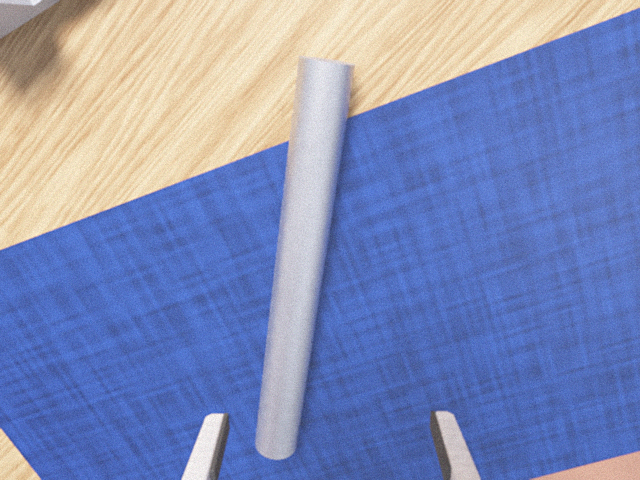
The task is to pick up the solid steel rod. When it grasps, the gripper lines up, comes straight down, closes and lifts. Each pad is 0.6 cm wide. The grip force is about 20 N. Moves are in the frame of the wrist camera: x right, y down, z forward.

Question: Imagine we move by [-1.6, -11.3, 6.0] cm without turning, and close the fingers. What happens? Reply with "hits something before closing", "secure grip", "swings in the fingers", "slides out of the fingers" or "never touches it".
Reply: swings in the fingers
